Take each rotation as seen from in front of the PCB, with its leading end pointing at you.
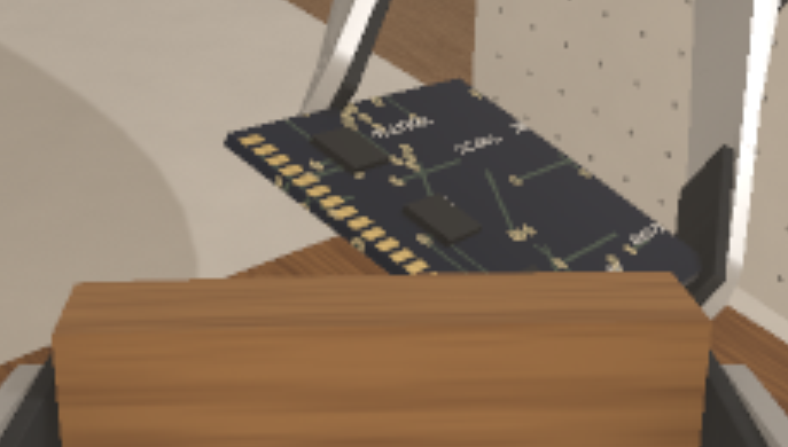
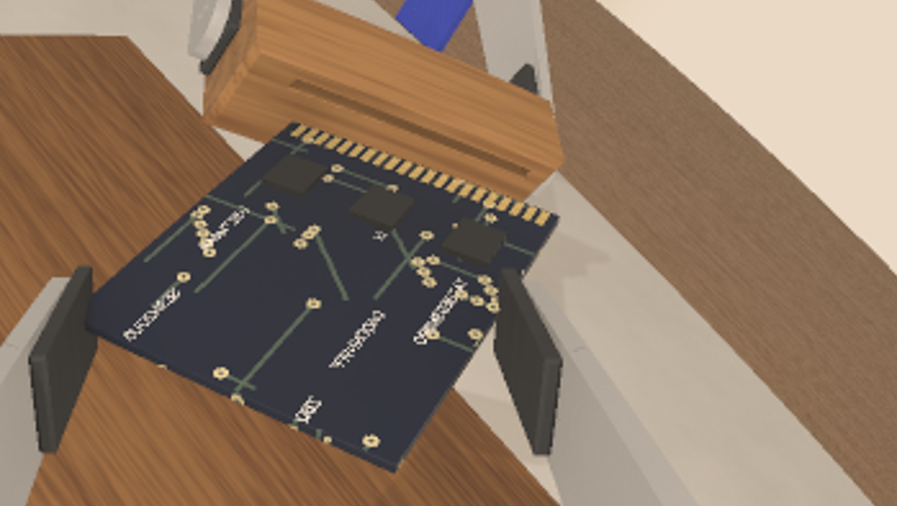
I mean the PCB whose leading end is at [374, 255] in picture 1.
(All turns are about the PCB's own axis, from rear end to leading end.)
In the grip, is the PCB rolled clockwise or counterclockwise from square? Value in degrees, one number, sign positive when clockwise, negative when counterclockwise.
-3
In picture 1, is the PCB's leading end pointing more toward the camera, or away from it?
Toward
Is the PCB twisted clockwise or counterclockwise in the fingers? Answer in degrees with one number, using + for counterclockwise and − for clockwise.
3
